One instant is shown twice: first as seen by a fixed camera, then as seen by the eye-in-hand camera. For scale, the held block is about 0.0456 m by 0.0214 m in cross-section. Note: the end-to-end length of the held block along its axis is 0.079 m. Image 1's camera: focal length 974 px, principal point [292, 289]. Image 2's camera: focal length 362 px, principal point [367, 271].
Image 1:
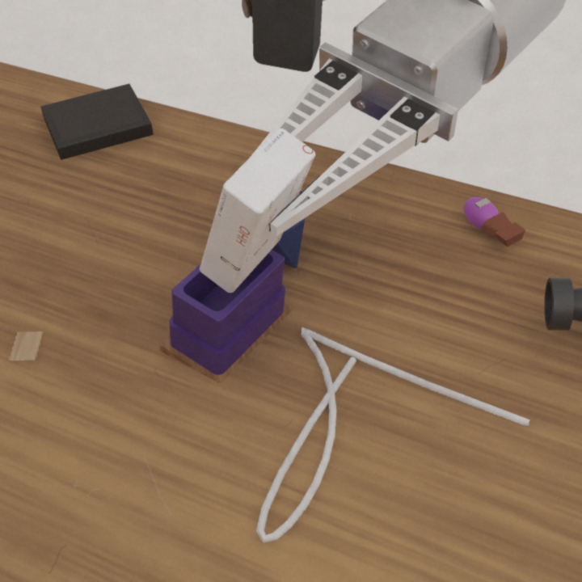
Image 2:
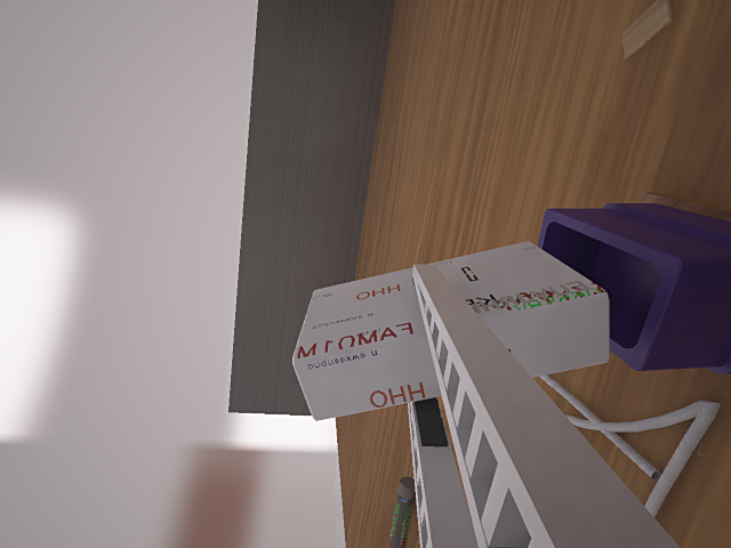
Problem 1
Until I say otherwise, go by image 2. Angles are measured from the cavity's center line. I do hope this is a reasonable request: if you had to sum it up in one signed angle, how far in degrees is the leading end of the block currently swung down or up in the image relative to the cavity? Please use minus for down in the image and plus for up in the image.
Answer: +11°
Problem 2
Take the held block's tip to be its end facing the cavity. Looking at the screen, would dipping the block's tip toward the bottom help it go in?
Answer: Yes
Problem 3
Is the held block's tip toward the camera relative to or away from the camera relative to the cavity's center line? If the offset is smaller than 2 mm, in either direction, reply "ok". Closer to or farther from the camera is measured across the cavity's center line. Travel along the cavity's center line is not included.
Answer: toward
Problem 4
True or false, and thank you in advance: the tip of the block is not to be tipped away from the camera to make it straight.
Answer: False
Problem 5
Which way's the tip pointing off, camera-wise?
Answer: Toward the camera.
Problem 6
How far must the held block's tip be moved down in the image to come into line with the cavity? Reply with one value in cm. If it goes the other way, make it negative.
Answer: -0.48
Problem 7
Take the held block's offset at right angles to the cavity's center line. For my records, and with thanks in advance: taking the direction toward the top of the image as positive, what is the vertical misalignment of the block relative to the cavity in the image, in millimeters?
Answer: -4.8 mm
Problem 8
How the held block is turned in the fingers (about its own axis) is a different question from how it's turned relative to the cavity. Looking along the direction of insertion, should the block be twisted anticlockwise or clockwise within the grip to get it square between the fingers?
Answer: clockwise
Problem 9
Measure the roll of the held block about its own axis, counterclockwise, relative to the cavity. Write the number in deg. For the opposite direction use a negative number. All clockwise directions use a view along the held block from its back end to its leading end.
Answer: 2
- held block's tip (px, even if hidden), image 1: [240, 253]
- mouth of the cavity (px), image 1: [229, 273]
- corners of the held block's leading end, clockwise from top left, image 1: [250, 215], [280, 237], [230, 293], [199, 270]
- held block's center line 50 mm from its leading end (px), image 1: [258, 202]
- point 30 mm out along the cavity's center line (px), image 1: [229, 233]
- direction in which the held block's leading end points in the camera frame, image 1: [-0.22, 0.45, 0.86]
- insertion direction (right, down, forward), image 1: [-0.06, 0.66, 0.75]
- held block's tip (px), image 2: [562, 292]
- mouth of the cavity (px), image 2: [584, 276]
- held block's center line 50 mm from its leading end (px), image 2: [401, 327]
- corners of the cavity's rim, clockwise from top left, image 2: [548, 218], [664, 268], [633, 355], [534, 281]
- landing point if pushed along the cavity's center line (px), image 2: [597, 291]
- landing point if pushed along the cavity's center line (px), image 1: [240, 268]
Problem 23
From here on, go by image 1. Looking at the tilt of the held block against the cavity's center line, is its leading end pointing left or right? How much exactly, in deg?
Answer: left, 9 degrees
